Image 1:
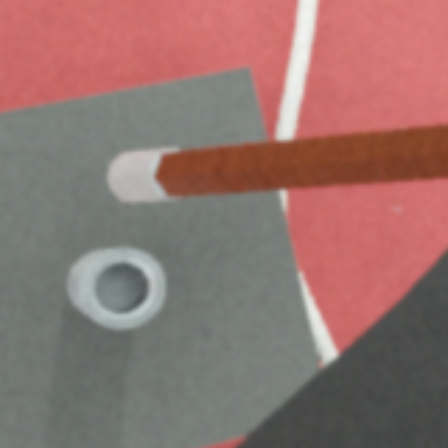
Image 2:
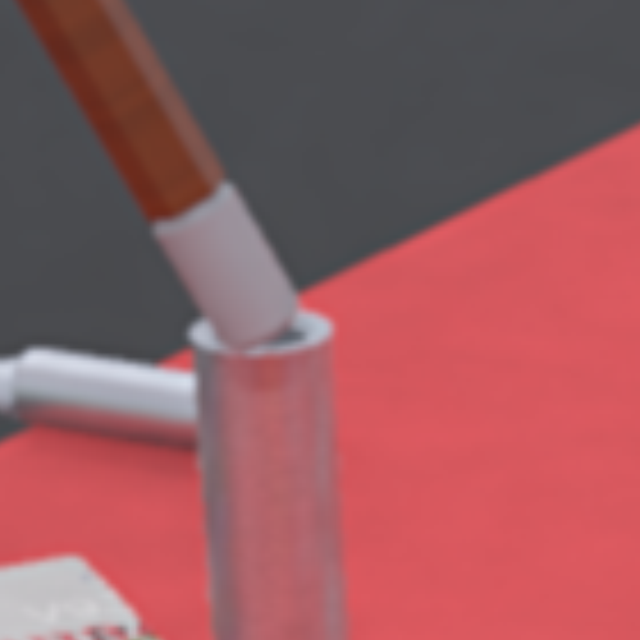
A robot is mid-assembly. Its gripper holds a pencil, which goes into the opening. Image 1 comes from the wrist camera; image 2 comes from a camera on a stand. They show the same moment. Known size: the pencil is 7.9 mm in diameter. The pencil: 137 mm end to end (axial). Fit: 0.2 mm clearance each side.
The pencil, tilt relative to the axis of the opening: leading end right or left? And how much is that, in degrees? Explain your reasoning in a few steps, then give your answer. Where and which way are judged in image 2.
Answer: Leading end at [266, 332]
20 mm back along its center line: [150, 137]
If it were straight, that would be at [252, 108]
The difference has a component of 103.3 px left
At about 11.73 px/mm, that's 103.3 / 11.73 = 8.8 mm
Its back end leans asin(8.8 / 20) = 26° that way, so its leading end points right
=> 26° right

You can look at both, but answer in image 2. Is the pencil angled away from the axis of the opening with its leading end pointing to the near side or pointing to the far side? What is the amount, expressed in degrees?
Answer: 1° to the far side

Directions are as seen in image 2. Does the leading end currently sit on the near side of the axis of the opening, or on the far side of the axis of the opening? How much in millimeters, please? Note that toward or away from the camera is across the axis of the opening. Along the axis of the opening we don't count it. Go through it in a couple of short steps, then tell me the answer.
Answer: Leading end at [266, 332], opening at [261, 330]
Gap along the axis ≈ 5.6 mm
Pushed straight in, it lands at [270, 393]
Its miss has a component of 62.6 px to the near side
Scale that way ≈ 3.6 px/mm
Offset = 62.6 / 3.6 = 17.4 mm
=> 17.4 mm to the near side

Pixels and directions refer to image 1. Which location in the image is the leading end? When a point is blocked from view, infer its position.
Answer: [128, 177]

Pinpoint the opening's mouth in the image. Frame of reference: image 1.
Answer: [122, 288]

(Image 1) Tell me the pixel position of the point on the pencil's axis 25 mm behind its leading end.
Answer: [219, 169]

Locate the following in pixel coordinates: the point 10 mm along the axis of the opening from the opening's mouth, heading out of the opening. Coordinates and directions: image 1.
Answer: [126, 289]

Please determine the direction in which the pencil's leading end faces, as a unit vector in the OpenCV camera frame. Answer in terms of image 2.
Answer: [0.43, 0.77, 0.47]

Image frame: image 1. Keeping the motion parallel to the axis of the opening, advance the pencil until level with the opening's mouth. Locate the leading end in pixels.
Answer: [126, 179]
